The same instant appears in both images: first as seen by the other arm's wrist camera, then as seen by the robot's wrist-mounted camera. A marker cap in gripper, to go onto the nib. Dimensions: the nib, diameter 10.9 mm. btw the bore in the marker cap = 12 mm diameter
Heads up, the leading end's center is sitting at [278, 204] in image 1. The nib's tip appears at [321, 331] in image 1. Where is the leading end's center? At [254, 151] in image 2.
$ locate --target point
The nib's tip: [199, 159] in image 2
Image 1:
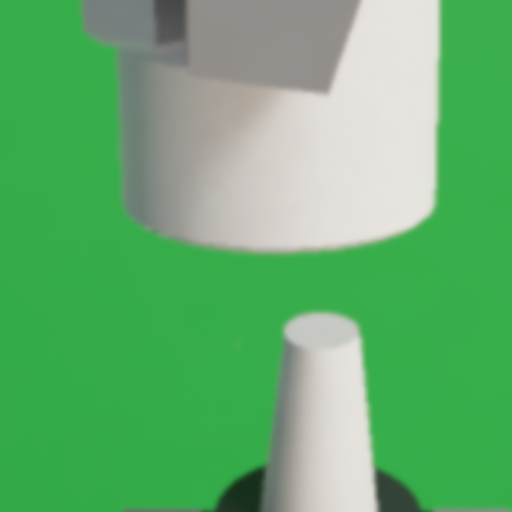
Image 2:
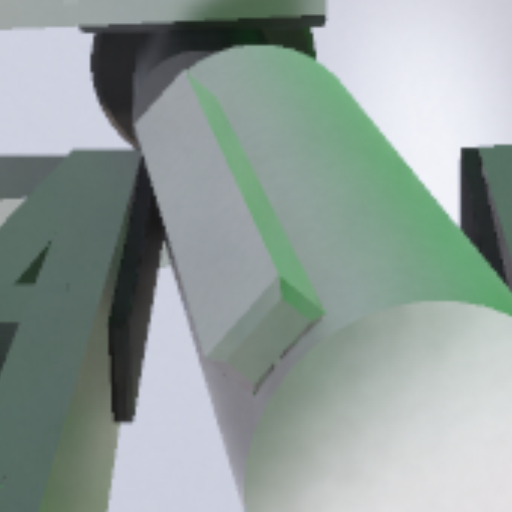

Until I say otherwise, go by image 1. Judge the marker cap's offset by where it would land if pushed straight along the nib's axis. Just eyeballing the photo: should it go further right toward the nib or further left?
It should go further right.
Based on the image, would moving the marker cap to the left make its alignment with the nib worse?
Yes
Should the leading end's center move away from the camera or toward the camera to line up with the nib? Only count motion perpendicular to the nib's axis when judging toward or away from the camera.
toward
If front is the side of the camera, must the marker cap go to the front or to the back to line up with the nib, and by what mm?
To the front, 4 mm.
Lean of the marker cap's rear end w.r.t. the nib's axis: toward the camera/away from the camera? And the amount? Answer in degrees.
away, 8°
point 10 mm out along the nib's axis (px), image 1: [325, 120]
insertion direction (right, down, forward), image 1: [-0.01, 0.89, 0.46]
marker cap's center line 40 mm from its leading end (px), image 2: [410, 447]
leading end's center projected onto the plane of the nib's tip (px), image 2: [253, 130]
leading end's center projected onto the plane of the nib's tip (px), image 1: [278, 293]
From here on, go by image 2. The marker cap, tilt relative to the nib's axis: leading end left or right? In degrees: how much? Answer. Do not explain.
left, 8°
